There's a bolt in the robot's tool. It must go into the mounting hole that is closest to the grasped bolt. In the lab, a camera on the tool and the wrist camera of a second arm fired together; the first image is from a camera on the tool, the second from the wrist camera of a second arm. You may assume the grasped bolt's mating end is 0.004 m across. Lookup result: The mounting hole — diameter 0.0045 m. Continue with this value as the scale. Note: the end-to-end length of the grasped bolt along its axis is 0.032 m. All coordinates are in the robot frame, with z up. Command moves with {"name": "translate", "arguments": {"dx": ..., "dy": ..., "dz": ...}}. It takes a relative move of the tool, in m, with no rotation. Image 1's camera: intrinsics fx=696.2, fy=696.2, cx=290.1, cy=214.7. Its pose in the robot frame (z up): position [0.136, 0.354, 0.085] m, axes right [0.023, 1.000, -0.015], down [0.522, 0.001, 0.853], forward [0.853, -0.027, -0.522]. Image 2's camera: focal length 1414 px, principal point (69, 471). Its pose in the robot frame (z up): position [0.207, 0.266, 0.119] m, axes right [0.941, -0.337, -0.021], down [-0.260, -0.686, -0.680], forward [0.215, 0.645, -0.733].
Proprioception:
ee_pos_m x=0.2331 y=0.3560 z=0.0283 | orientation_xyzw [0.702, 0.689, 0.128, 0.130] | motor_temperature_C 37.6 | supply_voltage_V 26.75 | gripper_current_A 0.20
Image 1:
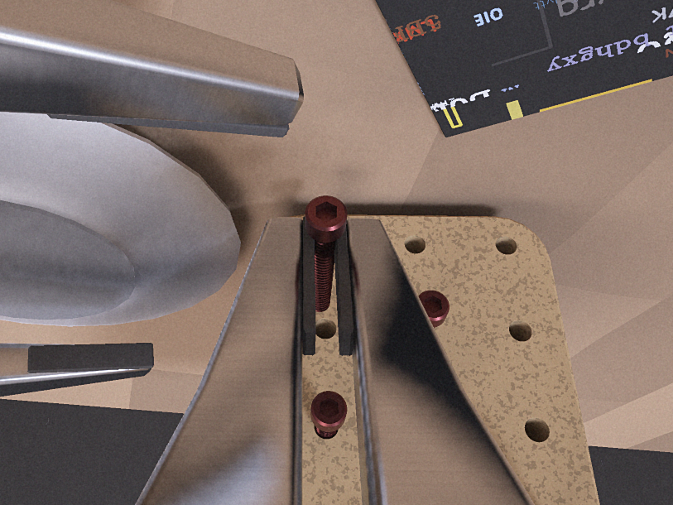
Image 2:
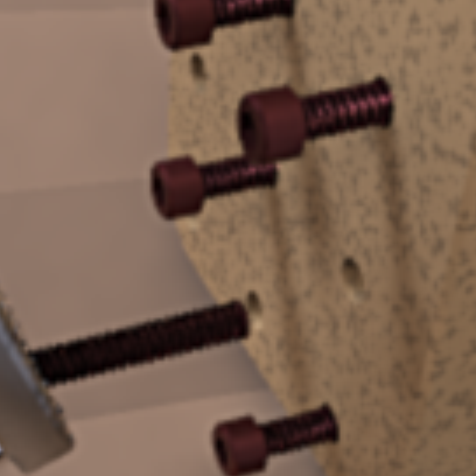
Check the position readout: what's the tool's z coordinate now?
0.0283 m

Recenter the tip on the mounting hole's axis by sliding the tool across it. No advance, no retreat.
{"name": "translate", "arguments": {"dx": 0.0000, "dy": 0.0015, "dz": 0.0001}}
